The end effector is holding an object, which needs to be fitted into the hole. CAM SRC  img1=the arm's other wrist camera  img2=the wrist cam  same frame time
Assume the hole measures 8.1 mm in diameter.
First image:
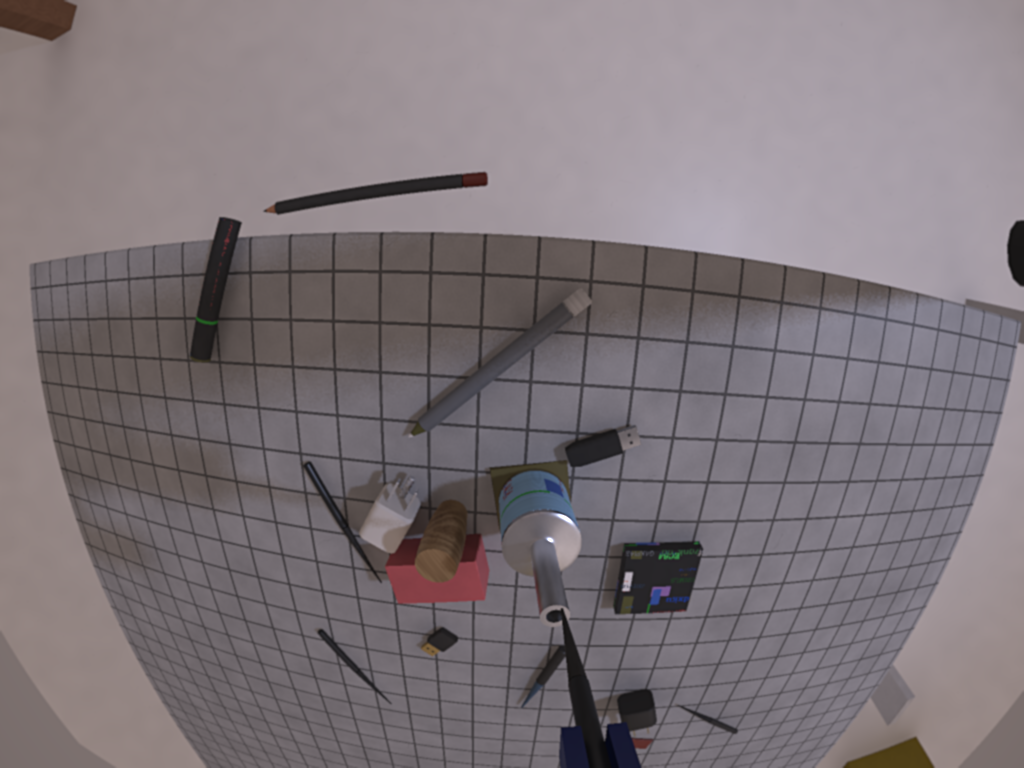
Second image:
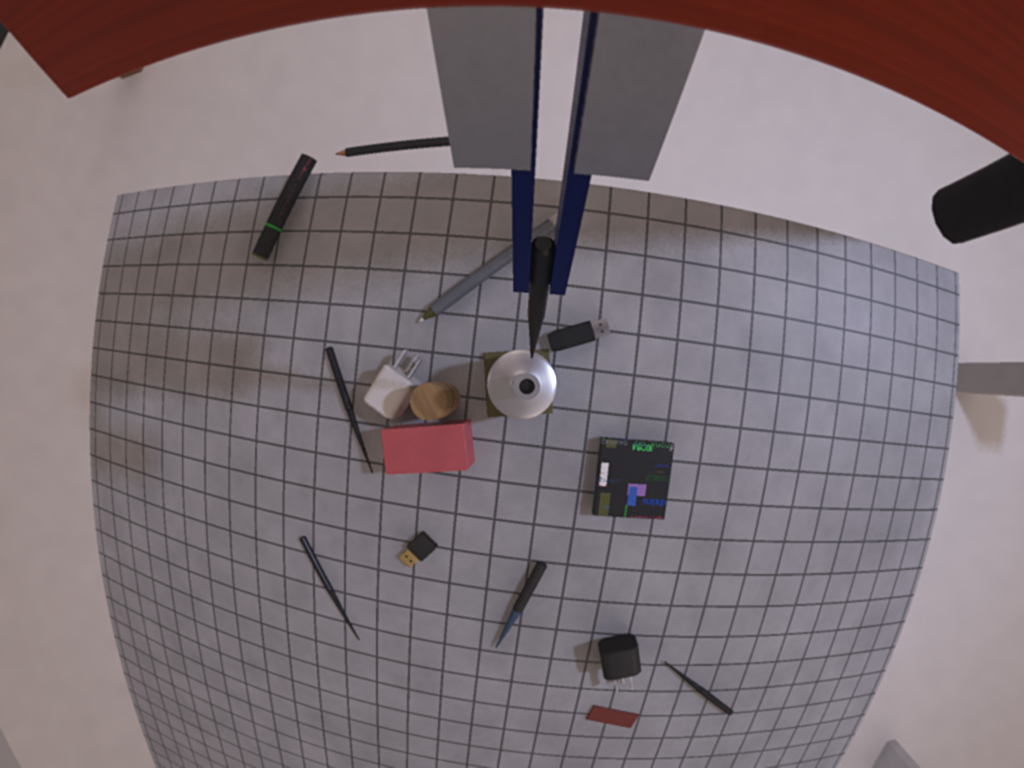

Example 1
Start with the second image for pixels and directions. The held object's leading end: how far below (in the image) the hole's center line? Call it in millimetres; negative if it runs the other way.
-14.2
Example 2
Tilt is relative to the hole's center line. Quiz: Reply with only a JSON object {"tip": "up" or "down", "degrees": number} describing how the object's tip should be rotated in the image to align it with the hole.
{"tip": "up", "degrees": 15.1}
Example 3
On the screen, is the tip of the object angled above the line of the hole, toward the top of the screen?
No
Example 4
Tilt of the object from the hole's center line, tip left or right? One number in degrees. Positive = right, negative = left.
1.8
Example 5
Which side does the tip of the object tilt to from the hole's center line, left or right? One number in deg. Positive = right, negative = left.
1.8
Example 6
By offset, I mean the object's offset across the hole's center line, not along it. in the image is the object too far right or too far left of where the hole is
too far right
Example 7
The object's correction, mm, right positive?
-1.6 mm
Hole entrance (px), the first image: (555, 616)
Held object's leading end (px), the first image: (562, 609)
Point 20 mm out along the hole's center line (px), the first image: (560, 648)
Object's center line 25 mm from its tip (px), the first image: (568, 639)
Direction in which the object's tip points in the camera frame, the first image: [0.00, 0.00, 1.00]
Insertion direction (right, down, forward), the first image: [-0.05, -0.26, 0.97]
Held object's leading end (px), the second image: (531, 357)
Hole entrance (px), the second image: (527, 386)
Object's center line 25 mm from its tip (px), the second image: (533, 340)
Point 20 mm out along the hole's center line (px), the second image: (529, 387)
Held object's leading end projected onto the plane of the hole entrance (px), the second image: (530, 358)
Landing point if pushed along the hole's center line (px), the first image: (558, 592)
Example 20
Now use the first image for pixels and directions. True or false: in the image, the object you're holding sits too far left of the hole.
False
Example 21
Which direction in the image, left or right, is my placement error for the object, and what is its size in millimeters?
Right, 3.4 mm
